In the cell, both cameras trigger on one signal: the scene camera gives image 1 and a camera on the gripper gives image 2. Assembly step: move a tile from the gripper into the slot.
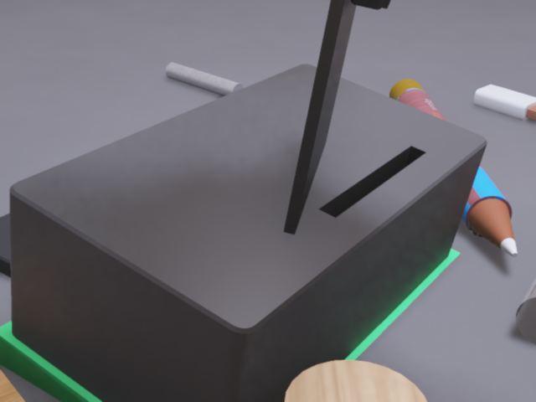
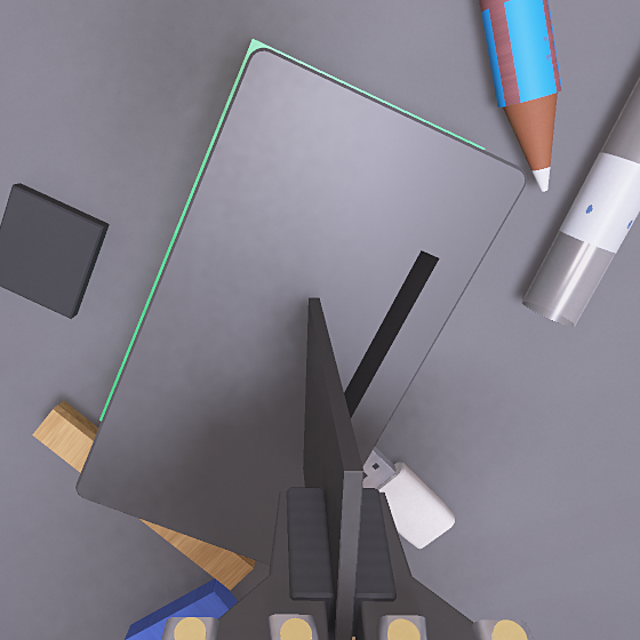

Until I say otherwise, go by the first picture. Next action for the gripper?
Twist the tile 23° clockwise, as seen from its back end. Move the tile 17.2 mm to the right and 11.6 mm away from the viewer. Then push it straight in.
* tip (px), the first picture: (306, 183)
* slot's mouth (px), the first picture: (377, 178)
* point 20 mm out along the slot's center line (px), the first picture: (395, 110)
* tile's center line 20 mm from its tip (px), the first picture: (321, 112)
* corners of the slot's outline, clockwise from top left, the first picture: (318, 209), (411, 145), (426, 152), (335, 217)
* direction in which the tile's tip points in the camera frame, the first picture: [-0.16, 0.84, 0.52]
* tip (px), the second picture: (310, 387)
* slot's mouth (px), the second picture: (380, 344)
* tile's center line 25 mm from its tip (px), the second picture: (318, 438)
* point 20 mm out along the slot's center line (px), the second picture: (396, 380)
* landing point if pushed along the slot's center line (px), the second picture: (310, 387)
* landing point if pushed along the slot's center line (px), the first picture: (306, 184)

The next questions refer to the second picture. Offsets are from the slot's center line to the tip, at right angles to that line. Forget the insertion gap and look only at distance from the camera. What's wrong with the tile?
Too far from the camera.
